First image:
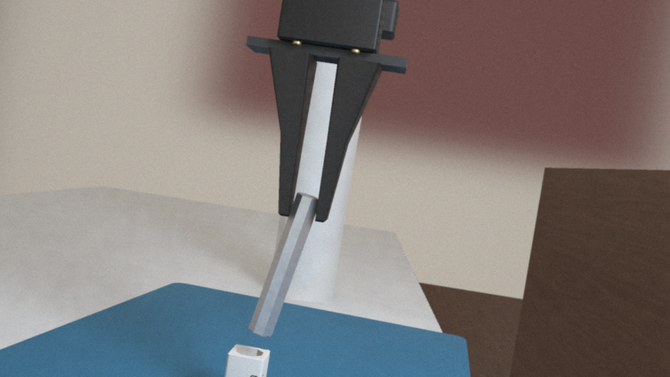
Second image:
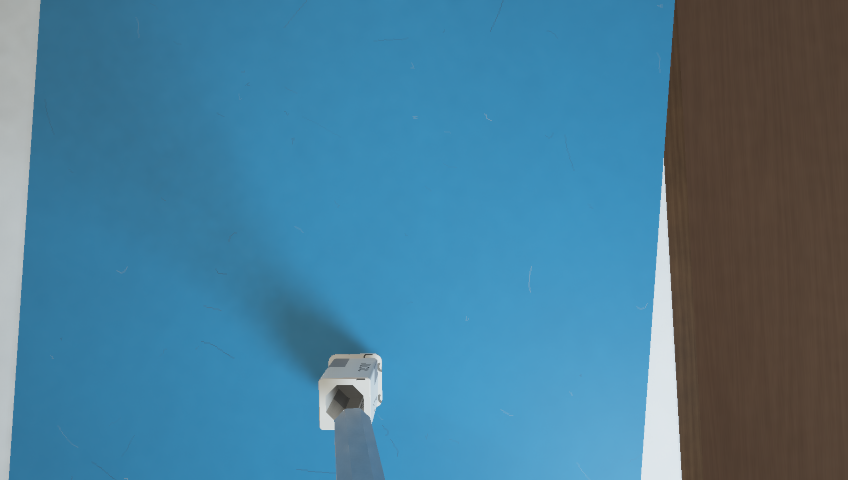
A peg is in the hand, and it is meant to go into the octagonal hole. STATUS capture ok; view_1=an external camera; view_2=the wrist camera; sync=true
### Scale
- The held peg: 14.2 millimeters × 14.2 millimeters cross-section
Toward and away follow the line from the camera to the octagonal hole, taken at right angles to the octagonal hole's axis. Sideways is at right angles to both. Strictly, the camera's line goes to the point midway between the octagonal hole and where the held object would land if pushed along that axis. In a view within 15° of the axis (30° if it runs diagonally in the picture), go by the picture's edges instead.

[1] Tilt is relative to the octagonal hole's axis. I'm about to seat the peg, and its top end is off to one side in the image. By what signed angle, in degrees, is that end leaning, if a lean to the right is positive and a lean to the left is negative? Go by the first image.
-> 11°
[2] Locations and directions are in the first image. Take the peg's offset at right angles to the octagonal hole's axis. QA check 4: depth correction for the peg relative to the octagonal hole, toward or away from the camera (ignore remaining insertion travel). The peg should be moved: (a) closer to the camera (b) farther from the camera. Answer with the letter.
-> b
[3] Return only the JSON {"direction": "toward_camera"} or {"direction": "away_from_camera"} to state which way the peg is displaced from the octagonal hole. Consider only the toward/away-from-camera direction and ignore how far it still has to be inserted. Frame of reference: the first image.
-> {"direction": "toward_camera"}
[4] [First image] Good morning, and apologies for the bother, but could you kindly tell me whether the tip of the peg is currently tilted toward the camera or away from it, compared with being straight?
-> Away
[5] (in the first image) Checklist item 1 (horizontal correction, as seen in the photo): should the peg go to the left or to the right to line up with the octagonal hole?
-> Left
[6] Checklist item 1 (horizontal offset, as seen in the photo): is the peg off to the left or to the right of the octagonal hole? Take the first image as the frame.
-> Right
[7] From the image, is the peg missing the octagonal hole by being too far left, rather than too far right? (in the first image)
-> No
